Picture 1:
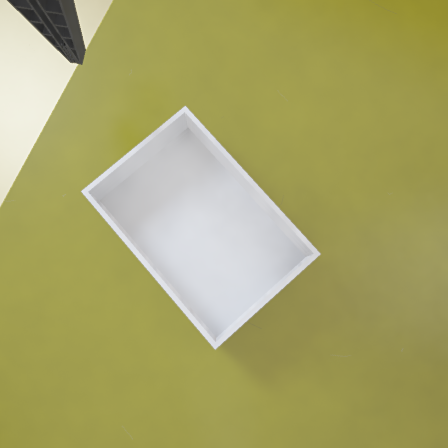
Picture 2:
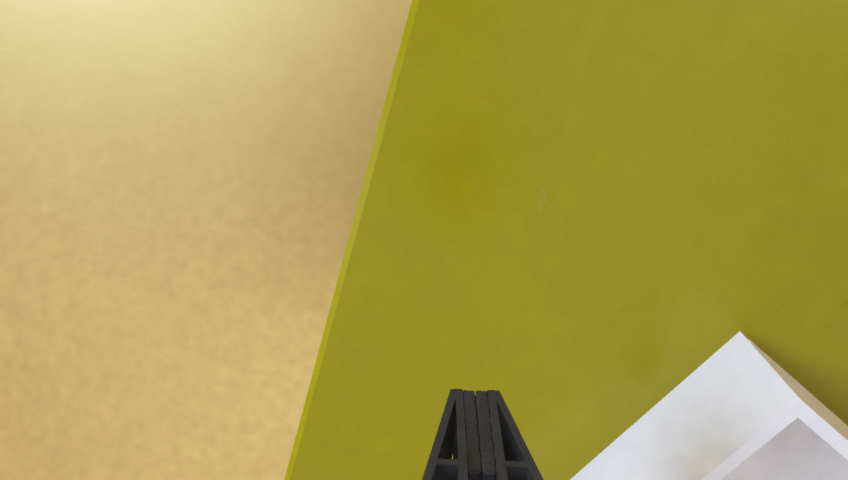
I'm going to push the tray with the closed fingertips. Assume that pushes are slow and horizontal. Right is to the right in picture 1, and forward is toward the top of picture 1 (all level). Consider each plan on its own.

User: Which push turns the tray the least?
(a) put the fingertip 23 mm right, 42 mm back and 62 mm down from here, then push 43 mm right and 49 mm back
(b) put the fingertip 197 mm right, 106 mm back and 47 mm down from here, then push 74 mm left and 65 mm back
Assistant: (a)

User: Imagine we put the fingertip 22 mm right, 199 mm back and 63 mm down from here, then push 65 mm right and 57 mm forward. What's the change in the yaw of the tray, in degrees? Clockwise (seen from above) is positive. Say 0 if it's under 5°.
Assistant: 0

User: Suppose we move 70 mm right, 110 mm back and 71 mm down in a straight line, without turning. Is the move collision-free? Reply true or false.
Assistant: false

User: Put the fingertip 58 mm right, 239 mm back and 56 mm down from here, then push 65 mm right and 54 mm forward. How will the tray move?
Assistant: It slides, and turns counterclockwise by about 25° (seen from above).

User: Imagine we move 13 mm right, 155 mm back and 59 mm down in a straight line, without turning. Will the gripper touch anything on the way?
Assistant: Yes.
